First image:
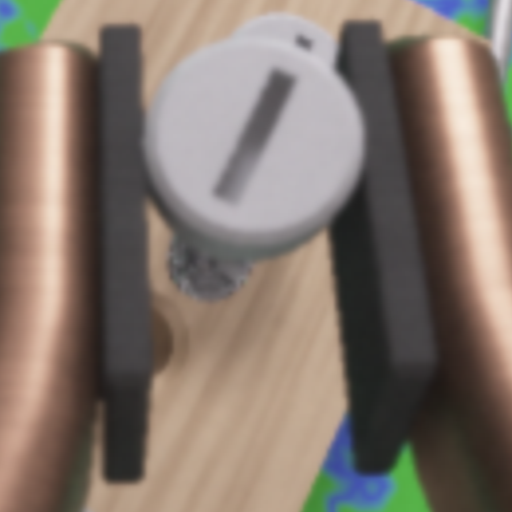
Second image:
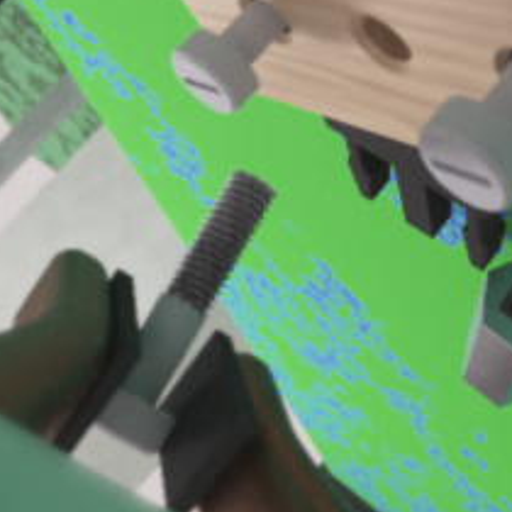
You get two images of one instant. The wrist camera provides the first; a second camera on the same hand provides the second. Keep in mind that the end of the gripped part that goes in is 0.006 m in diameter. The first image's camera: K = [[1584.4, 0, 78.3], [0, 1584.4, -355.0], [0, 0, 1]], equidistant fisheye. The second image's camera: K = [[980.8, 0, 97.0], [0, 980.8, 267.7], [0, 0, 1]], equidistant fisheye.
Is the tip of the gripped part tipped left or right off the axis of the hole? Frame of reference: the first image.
Right
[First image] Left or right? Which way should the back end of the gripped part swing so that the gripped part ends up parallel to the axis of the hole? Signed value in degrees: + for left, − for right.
-12
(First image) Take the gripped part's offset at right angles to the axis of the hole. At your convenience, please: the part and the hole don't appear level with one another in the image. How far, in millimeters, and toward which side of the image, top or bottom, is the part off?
Toward the top, 2 mm
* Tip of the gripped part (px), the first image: (208, 262)
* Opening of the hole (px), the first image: (134, 339)
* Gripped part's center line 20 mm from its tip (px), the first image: (234, 193)
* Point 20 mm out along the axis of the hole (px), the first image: (201, 297)
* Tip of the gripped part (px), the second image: (255, 182)
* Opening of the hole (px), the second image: (381, 44)
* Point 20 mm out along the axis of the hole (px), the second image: (274, 165)
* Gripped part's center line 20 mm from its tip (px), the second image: (165, 337)
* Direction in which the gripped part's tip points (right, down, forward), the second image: [0.51, -0.86, 0.07]
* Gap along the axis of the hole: 22 mm
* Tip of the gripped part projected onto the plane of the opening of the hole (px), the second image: (374, 48)
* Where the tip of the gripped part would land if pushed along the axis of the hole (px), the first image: (133, 315)
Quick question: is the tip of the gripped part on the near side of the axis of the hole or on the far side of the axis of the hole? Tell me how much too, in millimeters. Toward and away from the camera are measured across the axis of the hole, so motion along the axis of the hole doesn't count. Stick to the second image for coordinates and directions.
Far side, 2 mm
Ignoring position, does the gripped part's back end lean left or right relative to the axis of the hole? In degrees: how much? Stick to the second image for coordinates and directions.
Right, 12°
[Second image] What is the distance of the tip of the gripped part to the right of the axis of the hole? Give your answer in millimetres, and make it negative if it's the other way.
0
